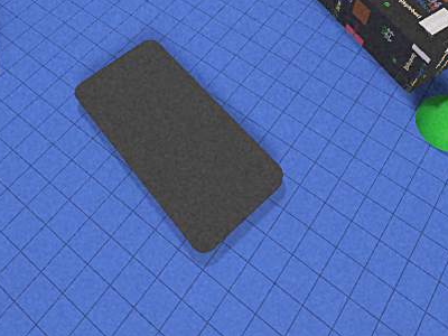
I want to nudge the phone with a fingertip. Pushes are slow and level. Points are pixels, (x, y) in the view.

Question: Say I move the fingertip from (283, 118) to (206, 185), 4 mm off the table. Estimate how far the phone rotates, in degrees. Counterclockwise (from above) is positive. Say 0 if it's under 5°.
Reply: -28
